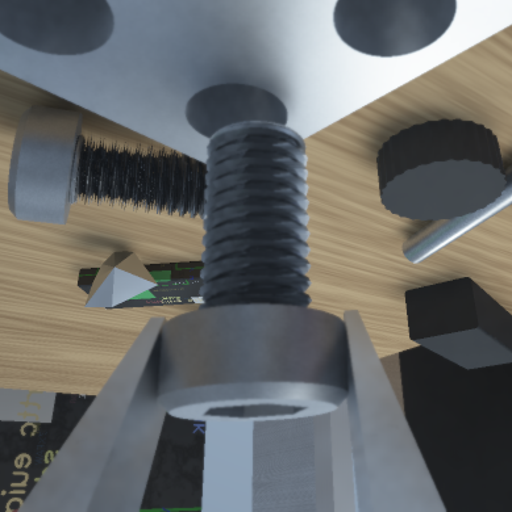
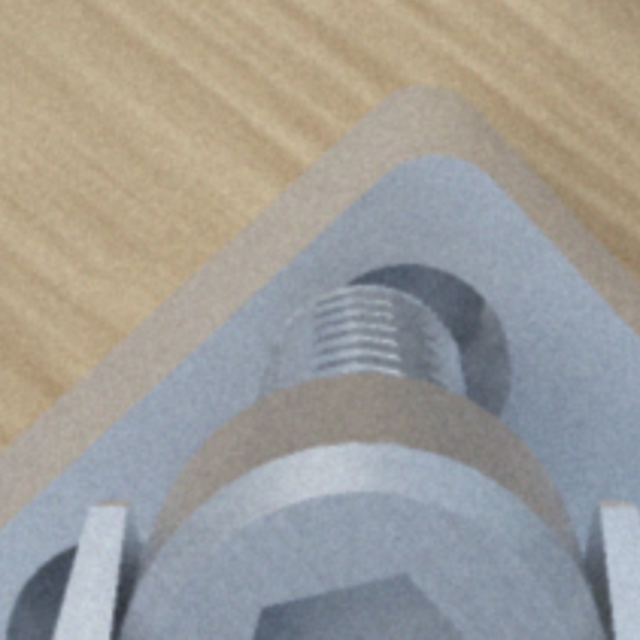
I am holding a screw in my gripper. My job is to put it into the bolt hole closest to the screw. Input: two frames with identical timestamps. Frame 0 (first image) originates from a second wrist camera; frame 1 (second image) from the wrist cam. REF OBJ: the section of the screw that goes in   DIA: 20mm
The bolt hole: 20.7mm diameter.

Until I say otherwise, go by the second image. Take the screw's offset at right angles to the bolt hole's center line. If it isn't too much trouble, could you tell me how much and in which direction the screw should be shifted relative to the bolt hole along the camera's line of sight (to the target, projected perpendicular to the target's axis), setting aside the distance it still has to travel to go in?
1.2 mm away from the camera
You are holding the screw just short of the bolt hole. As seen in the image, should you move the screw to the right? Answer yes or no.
Yes
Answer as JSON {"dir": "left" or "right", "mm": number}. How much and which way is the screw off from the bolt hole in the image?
{"dir": "left", "mm": 4.1}
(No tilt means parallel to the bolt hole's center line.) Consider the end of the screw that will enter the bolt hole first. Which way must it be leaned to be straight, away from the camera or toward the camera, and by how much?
Toward the camera, 2°
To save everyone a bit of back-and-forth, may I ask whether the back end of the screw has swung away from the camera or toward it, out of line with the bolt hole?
Toward
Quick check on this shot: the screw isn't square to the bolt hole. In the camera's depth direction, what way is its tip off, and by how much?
Away from the camera, 2°
